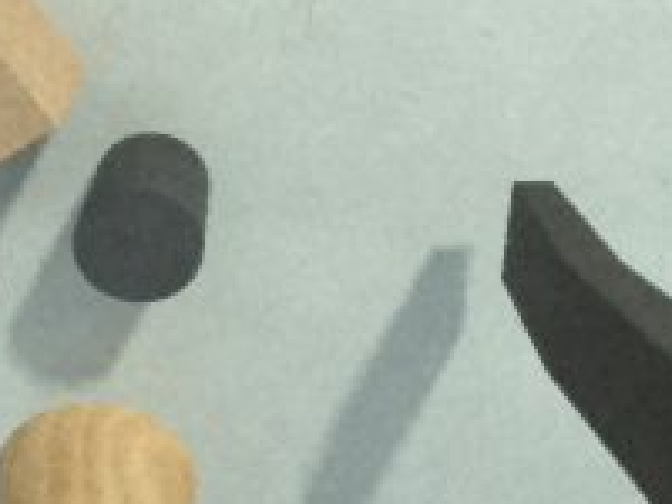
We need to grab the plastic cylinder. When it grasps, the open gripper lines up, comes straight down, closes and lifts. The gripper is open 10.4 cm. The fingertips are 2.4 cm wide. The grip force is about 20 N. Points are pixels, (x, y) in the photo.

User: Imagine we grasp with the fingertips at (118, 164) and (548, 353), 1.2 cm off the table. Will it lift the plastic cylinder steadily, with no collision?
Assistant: No.
